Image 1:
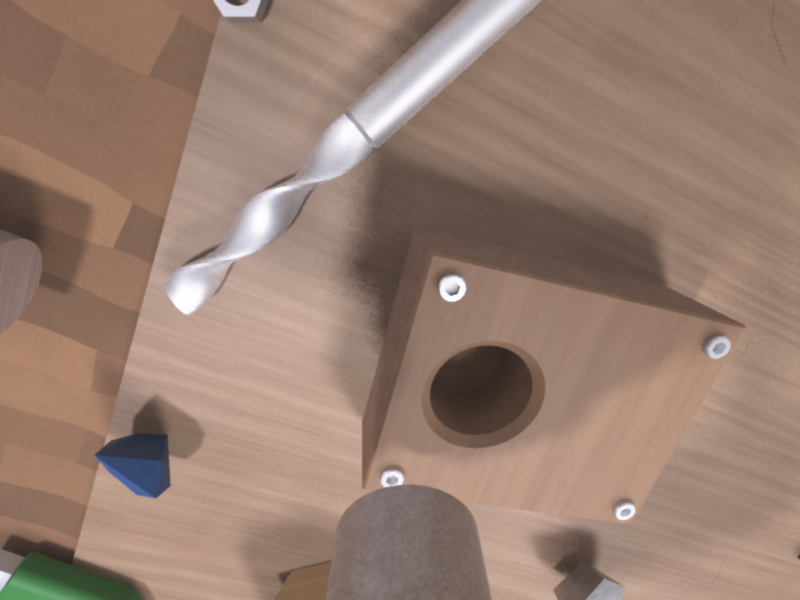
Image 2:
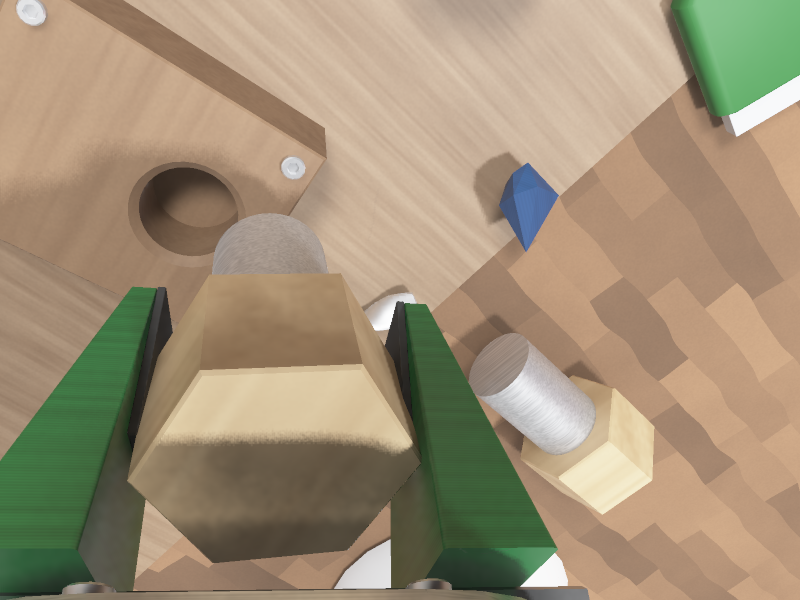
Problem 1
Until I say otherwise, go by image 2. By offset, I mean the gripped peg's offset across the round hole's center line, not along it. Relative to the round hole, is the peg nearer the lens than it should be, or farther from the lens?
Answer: Nearer
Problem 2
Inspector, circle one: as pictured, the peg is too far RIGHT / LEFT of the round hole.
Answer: Right
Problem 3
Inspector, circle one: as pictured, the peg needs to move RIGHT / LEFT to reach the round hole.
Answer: Left
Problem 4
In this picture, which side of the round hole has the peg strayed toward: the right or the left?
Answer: It has strayed toward the right.
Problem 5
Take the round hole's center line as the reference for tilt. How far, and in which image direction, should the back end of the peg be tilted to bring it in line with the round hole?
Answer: 4° to the left
